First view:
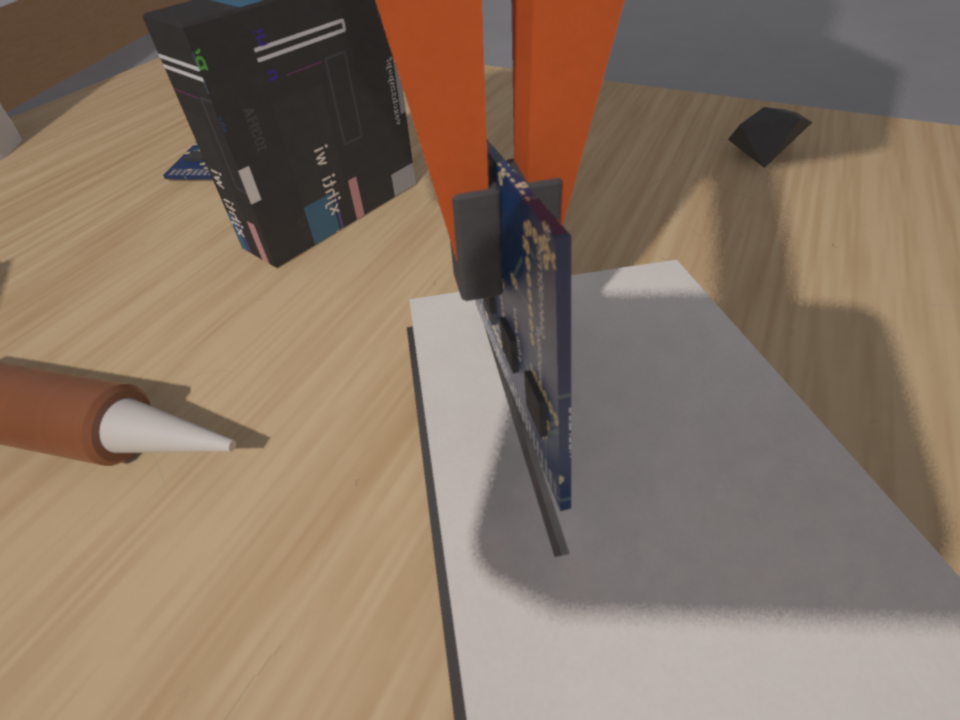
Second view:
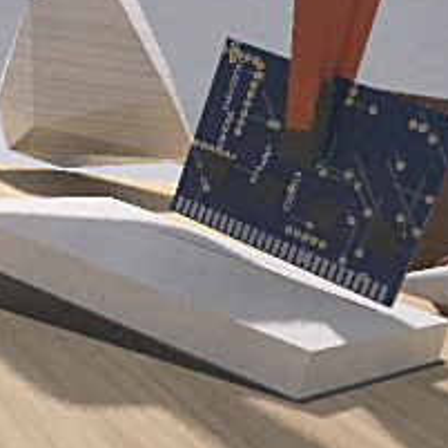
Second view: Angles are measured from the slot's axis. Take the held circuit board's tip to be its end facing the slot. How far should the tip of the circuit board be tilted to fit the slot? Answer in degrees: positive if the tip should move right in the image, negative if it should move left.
+5°

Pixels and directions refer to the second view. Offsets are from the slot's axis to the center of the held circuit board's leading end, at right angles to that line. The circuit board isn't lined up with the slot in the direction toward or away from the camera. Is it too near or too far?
Too near

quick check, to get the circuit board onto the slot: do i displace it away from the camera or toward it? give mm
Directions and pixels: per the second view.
away from the camera, 1.4 mm

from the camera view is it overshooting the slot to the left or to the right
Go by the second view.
to the right

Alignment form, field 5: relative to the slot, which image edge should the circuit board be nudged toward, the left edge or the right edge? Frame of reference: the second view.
Left edge

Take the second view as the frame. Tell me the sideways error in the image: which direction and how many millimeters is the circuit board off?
Right, 2.4 mm
